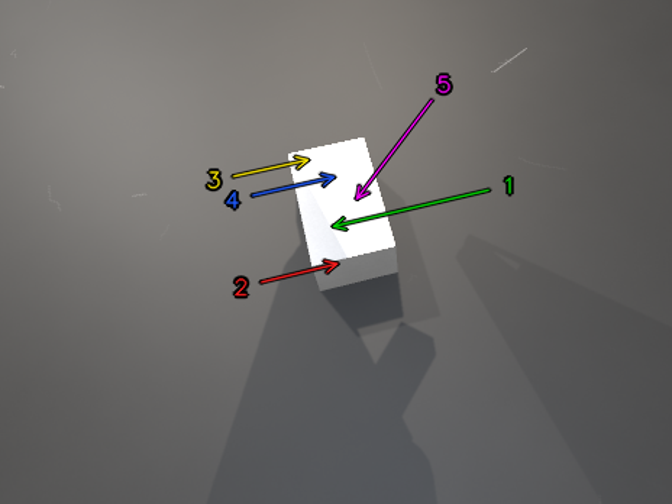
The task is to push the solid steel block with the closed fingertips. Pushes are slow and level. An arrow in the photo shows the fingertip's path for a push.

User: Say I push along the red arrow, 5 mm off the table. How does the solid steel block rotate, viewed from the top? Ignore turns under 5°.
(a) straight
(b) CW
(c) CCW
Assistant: c
